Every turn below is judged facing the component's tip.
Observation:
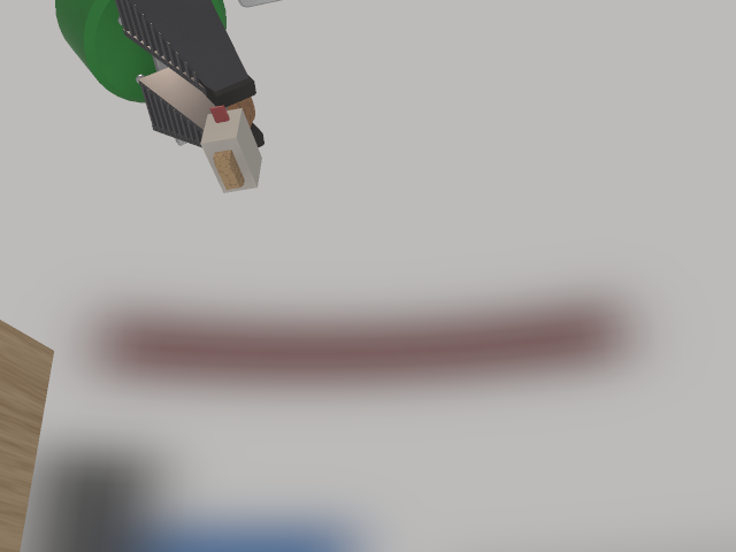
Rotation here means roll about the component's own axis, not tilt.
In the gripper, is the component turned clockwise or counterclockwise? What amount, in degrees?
Counterclockwise, 11°
